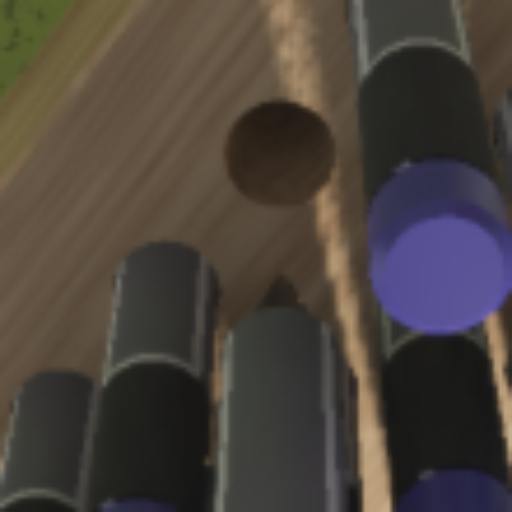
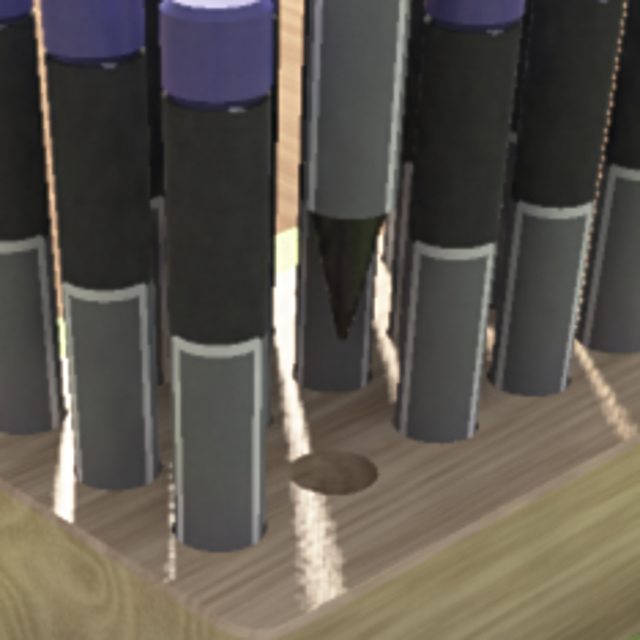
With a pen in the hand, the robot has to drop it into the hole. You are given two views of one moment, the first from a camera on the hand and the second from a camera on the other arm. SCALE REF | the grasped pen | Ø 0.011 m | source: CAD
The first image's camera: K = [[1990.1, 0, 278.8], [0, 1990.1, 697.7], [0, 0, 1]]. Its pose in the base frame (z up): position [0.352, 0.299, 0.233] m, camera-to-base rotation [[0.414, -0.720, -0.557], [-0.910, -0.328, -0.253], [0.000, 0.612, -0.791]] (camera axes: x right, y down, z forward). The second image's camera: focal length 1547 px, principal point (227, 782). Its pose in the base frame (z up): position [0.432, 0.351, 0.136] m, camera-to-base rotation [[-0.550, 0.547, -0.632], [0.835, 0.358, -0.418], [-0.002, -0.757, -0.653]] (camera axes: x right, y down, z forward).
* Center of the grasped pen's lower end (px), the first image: (281, 278)
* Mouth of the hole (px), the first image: (280, 155)
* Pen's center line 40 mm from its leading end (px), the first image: (280, 491)
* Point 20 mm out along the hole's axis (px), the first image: (280, 238)
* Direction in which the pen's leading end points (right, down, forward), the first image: [0.00, -0.61, 0.79]
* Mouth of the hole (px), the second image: (332, 472)
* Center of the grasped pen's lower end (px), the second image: (342, 338)
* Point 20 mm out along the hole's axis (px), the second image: (339, 323)
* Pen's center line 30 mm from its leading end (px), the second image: (355, 86)
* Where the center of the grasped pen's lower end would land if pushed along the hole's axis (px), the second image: (337, 447)
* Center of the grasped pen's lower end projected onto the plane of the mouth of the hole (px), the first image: (281, 214)
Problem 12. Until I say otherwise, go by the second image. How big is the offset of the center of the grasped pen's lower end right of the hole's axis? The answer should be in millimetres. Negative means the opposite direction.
0
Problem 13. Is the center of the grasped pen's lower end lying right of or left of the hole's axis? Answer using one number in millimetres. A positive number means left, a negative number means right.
0
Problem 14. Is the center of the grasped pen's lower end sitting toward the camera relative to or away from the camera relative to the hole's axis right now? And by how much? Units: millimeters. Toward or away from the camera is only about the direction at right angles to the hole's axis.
Away, 7 mm
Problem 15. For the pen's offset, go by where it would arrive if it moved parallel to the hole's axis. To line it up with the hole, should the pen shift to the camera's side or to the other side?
the camera's side
